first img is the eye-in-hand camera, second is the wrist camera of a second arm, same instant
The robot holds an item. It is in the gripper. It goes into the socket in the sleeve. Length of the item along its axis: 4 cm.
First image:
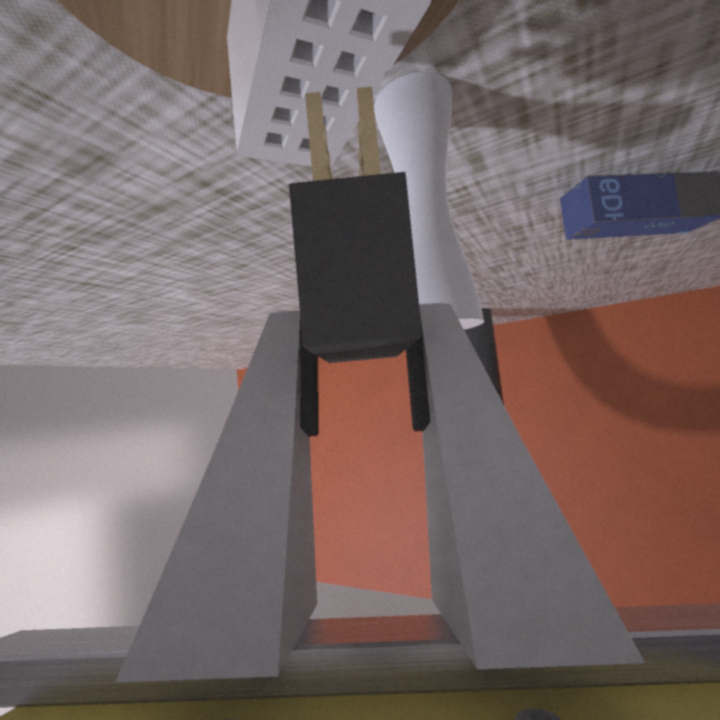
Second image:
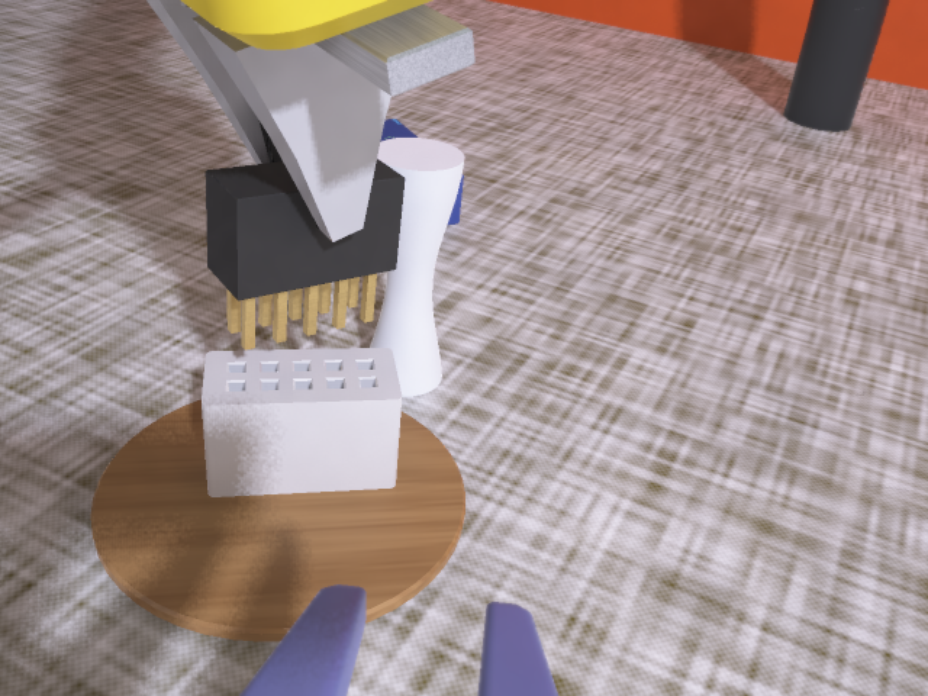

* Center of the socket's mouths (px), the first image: (314, 92)
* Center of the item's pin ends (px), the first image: (343, 153)
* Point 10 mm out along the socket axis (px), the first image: (319, 141)
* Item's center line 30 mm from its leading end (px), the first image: (358, 304)
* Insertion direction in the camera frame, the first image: [-0.11, -0.99, 0.08]
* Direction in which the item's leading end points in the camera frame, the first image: [-0.09, -0.99, 0.05]
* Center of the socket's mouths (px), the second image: (302, 374)
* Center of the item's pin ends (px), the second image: (302, 324)
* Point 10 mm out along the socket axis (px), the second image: (302, 340)
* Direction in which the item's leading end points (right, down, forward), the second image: [-0.13, 0.84, 0.52]
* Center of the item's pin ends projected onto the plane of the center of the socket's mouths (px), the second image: (302, 363)
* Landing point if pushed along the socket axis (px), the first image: (337, 97)
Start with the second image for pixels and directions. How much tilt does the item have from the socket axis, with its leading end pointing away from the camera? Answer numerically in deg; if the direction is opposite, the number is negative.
0
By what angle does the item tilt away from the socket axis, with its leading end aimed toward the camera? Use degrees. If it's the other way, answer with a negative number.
0
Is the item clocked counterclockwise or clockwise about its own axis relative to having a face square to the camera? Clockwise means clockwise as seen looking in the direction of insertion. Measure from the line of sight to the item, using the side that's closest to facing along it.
Counterclockwise
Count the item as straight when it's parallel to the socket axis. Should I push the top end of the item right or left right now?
Left
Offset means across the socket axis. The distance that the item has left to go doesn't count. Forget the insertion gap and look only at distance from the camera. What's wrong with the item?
Too far from the camera.
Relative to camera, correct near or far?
Near
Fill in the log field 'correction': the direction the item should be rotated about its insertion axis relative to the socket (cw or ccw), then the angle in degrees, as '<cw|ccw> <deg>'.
cw 25
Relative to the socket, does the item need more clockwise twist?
Yes.
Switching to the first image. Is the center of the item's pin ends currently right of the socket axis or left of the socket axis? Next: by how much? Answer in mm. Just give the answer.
Right, 4 mm
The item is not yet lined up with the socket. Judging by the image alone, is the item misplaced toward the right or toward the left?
Toward the right
